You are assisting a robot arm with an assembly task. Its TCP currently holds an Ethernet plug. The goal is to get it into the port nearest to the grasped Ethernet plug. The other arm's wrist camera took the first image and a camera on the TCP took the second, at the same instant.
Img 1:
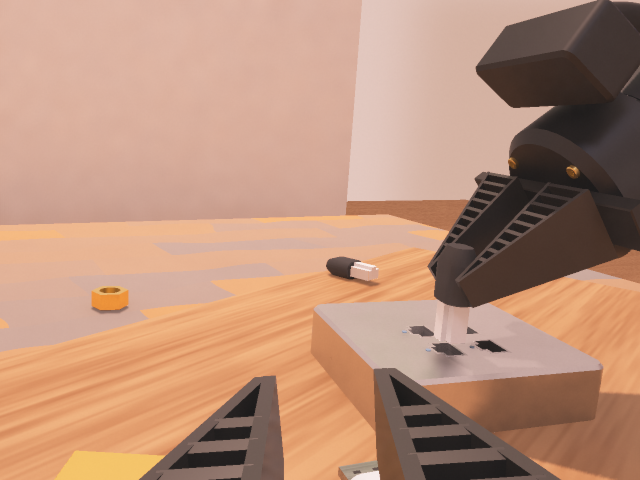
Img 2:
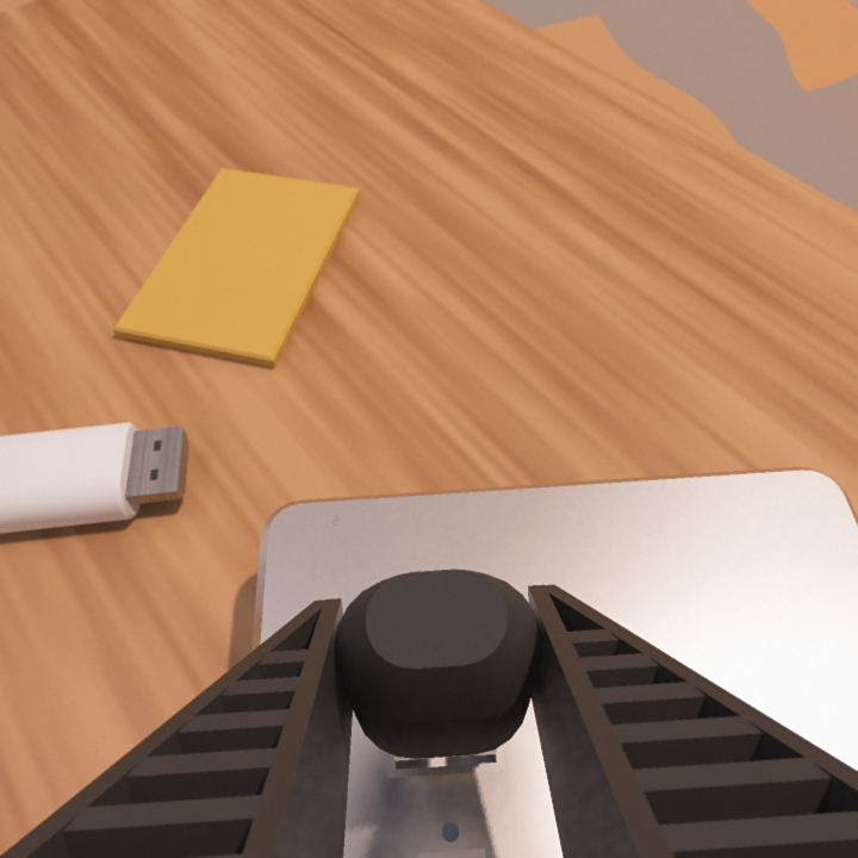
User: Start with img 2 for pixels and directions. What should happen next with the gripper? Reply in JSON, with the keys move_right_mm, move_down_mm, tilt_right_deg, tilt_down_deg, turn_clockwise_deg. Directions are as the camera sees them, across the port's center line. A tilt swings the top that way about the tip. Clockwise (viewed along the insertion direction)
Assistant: {"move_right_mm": 0.0, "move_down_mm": -0.2, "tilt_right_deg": 0, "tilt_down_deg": 0, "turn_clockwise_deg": 0}
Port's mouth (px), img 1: (447, 349)
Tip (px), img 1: (449, 338)
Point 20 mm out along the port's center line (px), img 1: (453, 298)
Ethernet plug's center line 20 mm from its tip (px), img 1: (455, 287)
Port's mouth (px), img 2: (444, 734)
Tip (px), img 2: (443, 727)
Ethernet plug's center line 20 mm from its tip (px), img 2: (440, 677)
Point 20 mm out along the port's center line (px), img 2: (441, 687)
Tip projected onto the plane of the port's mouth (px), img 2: (444, 736)
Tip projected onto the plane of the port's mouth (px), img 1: (448, 349)
